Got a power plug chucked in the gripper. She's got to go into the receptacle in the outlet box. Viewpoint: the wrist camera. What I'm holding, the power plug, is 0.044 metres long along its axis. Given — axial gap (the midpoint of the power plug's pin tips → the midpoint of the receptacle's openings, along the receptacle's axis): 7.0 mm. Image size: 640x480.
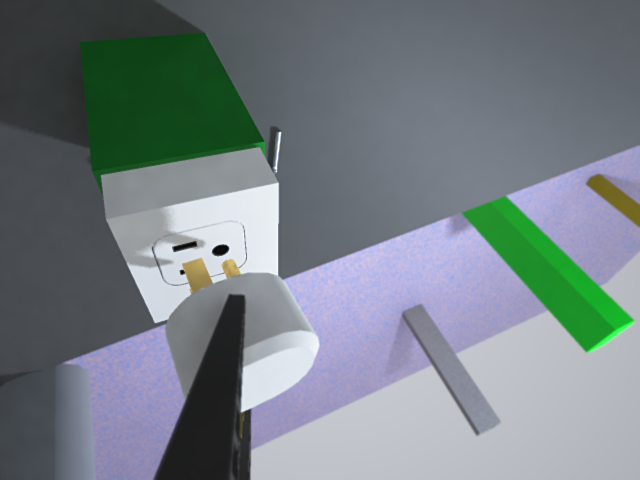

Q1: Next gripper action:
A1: Swing the power plug's tail end 4.9° to the left and 3.6° further from the camera, pivoting on its leading end. Shift the power plug 0.9 mm to the left. Then guide it straight in.
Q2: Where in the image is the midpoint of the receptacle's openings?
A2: [203, 254]
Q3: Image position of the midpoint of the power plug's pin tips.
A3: [210, 268]
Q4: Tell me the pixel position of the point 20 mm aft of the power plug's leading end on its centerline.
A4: [231, 314]
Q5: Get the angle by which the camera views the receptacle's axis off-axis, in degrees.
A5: 50.4
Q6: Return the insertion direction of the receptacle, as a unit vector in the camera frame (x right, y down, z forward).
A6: [-0.40, -0.72, 0.57]
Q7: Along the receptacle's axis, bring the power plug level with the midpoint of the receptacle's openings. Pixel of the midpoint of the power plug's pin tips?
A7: [206, 253]
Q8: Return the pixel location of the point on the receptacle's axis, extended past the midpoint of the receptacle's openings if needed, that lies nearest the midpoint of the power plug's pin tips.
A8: [208, 270]
